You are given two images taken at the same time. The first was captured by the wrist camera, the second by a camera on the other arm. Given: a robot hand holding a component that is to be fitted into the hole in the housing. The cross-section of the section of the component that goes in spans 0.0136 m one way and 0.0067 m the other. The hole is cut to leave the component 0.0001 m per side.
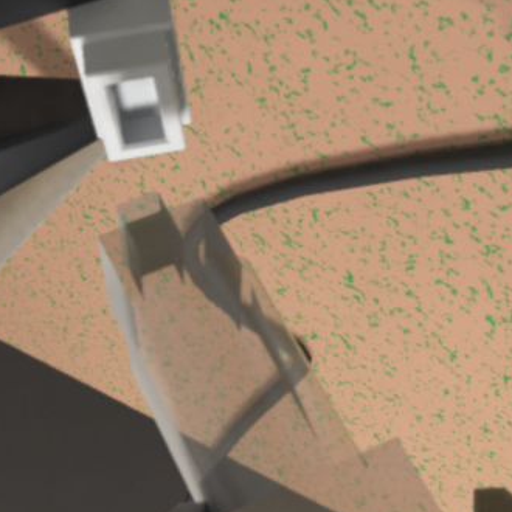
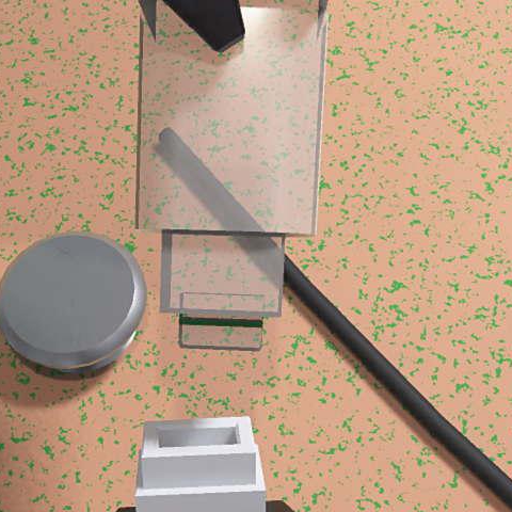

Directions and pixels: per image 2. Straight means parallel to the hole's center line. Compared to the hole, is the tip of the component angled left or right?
Left.
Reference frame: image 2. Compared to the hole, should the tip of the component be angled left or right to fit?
Right.
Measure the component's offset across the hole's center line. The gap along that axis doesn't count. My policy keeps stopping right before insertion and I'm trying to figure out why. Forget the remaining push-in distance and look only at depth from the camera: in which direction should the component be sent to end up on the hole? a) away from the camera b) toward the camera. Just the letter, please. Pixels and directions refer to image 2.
a
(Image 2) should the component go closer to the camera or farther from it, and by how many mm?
farther from the camera, 2.3 mm
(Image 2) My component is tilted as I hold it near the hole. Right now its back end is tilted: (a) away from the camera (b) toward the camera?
a
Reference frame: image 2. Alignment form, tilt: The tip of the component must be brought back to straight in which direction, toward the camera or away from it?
The tip must be brought back 17° away from the camera.
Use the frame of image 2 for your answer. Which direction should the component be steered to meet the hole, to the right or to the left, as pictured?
It should be steered to the left.
